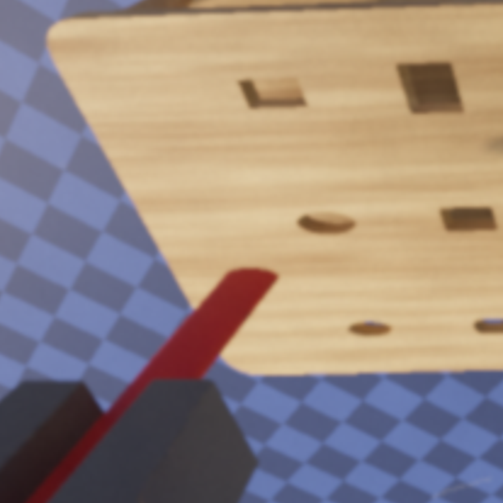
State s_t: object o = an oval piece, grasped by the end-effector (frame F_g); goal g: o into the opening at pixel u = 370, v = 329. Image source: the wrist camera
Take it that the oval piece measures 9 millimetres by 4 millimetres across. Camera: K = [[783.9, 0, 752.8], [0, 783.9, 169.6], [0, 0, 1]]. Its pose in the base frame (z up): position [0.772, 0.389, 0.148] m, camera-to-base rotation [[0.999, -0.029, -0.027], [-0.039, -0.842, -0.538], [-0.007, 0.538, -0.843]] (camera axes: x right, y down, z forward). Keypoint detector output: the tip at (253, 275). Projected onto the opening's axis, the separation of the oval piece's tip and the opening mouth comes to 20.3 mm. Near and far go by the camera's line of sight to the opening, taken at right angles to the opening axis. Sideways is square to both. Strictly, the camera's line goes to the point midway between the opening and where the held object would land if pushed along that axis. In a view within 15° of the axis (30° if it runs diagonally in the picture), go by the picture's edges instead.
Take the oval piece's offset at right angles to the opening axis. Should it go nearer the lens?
No
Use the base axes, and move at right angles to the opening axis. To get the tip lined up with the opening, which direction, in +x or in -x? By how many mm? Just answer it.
1.3 mm +x
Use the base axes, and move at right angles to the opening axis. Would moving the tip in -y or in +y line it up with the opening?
-y
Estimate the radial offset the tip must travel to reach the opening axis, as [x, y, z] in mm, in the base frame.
[1.3, -31.9, 0.0]
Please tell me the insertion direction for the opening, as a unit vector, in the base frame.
[0.00, 0.00, -1.00]
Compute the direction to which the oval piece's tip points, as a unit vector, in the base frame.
[-0.01, 0.00, -1.00]
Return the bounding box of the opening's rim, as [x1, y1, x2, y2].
[348, 322, 391, 336]
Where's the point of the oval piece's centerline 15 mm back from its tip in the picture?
(199, 340)
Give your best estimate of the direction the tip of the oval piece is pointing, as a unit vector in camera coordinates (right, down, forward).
[0.00, -0.54, 0.84]
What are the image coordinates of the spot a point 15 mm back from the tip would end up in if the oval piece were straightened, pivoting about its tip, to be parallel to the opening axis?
(198, 340)
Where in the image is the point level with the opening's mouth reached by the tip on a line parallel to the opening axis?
(311, 205)
